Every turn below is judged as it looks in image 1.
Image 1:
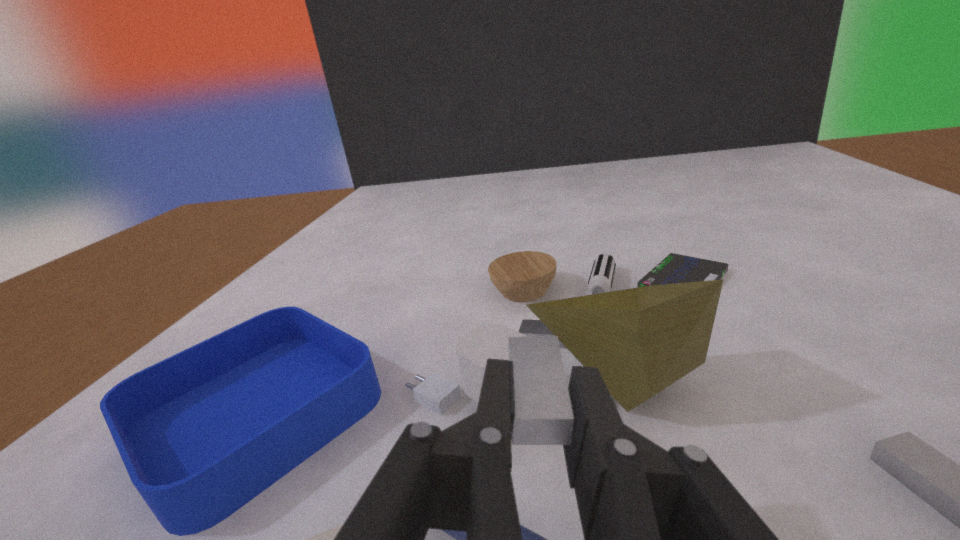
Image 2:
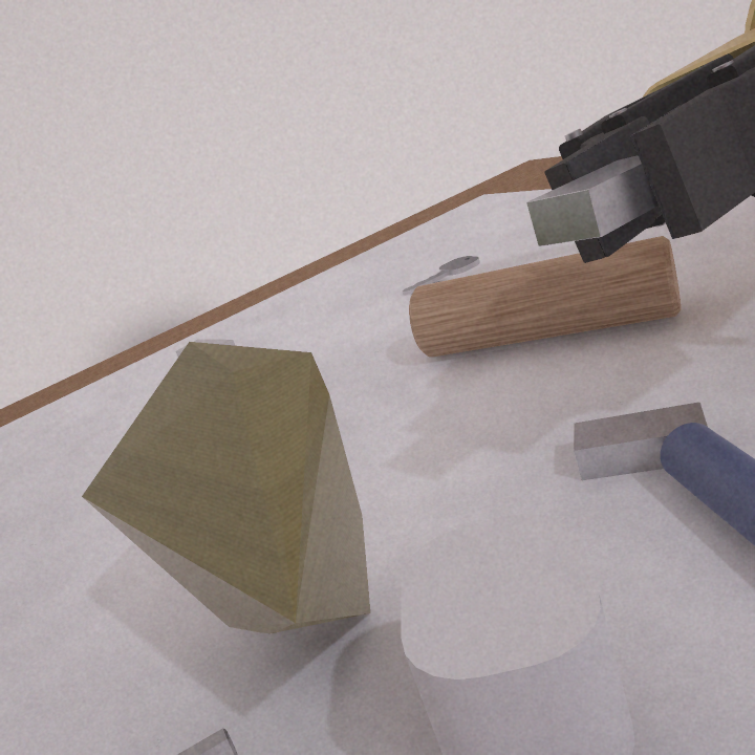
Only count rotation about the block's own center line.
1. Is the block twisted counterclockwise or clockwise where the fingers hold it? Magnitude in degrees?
counterclockwise, 6.8°
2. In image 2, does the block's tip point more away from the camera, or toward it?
toward
